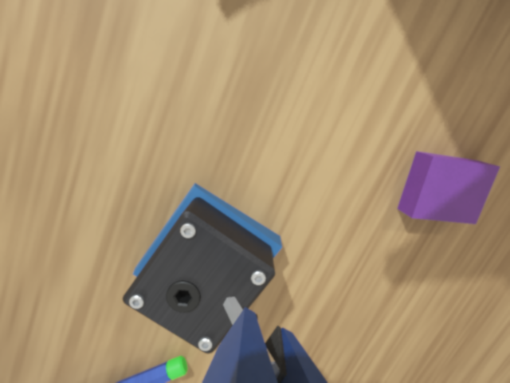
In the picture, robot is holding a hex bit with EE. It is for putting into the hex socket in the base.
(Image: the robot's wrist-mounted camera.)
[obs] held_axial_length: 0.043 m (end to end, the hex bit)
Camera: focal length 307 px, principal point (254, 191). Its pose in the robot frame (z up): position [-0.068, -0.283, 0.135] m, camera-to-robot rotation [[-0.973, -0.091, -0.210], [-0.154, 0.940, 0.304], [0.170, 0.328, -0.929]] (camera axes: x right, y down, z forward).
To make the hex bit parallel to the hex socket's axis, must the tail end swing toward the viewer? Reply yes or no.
no
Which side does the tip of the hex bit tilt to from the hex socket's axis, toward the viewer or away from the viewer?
away
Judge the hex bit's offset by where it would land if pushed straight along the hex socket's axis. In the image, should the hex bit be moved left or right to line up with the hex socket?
Left
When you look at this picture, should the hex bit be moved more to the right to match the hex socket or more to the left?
left
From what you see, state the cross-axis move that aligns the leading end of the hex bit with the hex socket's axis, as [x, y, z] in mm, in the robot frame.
[17.9, 6.4, -2.7]
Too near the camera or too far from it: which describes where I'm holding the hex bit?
Too near the camera.
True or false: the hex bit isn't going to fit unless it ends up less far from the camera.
False
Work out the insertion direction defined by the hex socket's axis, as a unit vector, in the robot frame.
[-0.18, 0.10, -0.98]
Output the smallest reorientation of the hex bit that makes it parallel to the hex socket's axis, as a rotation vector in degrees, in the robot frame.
[-14, 13, 4]
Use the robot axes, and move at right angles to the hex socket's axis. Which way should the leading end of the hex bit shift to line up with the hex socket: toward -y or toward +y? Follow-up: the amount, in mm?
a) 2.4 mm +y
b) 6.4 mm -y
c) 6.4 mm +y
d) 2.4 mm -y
c
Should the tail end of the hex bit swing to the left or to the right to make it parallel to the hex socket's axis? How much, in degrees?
11° left
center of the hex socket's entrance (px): (182, 297)
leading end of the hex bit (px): (230, 303)
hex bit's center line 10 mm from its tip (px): (236, 314)
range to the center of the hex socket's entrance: 12.7 cm
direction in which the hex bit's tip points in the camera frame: [-0.26, 0.01, 0.96]
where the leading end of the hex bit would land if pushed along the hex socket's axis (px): (232, 289)
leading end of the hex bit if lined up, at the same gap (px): (176, 313)
